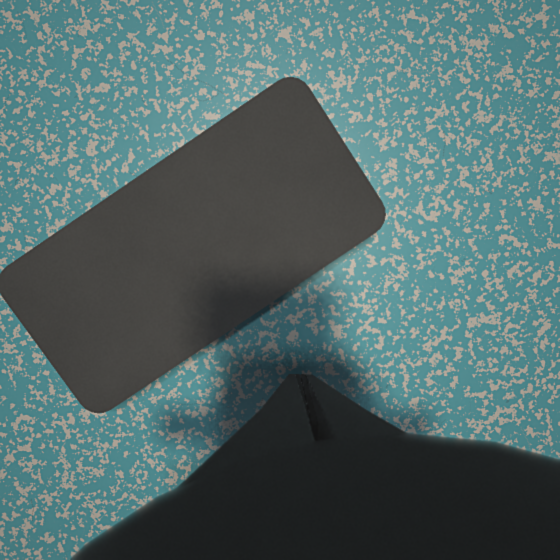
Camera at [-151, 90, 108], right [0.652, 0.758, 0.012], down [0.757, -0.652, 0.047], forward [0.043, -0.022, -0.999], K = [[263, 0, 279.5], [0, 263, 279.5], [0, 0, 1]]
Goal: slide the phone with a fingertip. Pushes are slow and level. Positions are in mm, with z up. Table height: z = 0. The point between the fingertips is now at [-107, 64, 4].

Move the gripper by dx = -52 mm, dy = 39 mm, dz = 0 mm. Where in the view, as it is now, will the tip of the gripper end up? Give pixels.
[289, 230]

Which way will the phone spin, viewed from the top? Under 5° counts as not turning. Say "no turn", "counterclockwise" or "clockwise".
counterclockwise
